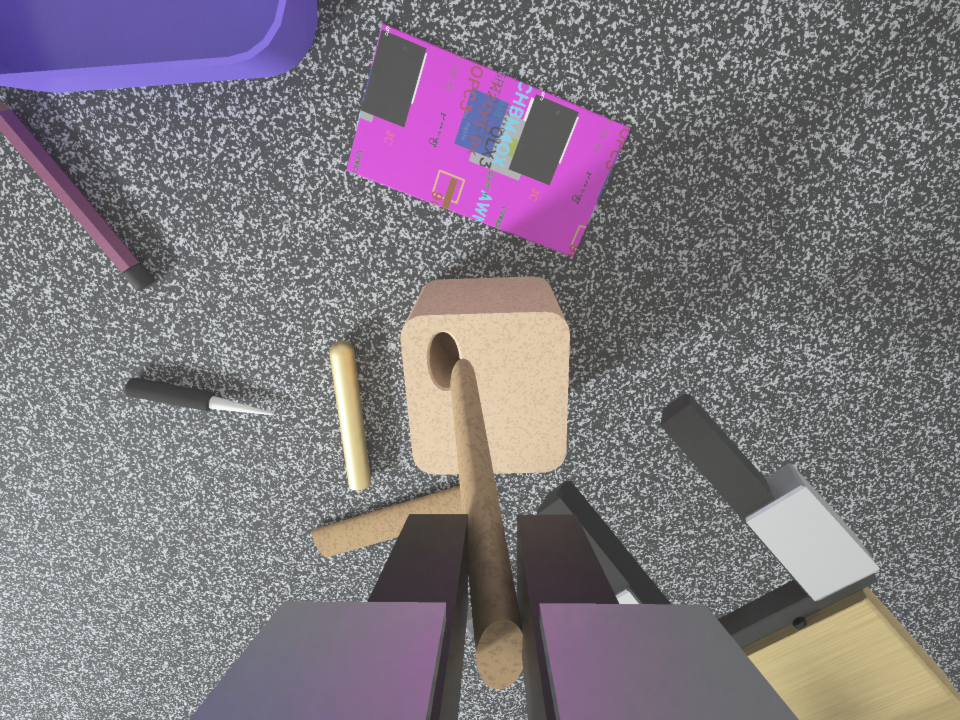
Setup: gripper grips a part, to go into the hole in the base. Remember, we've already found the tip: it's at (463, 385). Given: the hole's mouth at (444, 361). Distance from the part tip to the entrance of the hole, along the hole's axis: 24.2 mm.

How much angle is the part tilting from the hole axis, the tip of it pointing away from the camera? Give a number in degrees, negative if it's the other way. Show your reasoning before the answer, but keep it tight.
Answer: Tip at (463, 385)
50 mm back along its center line: (475, 473)
If it were straight, that would be at (454, 459)
The difference has a component of 10.9 px away from the camera
At about 2.93 px/mm, that's 10.9 / 2.93 = 3.7 mm
Its rear end leans asin(3.7 / 50) = 4° that way, so its tip points towards the camera
Final answer: -4
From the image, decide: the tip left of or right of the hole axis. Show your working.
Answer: Tip at (463, 385), hole at (444, 361)
Gap along the axis ≈ 24.2 mm
Pushed straight in, it lands at (466, 360)
Its miss has a component of 21.5 px right
Scale that way ≈ 2.37 px/mm
Offset = 21.5 / 2.37 = 9.1 mm
Final answer: right
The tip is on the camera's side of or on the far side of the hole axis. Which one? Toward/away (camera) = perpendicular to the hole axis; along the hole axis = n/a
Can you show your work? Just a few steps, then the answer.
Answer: Tip at (463, 385), hole at (444, 361)
Gap along the axis ≈ 24.2 mm
Pushed straight in, it lands at (466, 360)
Its miss has a component of 4.7 px towards the camera
Scale that way ≈ 2.18 px/mm
Offset = 4.7 / 2.18 = 2.2 mm
Final answer: camera's side
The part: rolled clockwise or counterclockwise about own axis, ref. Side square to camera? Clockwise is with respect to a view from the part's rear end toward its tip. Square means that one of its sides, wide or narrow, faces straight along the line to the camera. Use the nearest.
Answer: clockwise
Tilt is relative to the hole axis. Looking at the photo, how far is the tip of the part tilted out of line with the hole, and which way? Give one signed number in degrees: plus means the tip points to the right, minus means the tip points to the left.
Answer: -8°
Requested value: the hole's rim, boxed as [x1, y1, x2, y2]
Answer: [429, 333, 459, 388]
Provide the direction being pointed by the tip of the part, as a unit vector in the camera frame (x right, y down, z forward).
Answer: [-0.10, -0.47, 0.88]
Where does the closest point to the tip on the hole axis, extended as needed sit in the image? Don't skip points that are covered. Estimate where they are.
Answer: (438, 386)
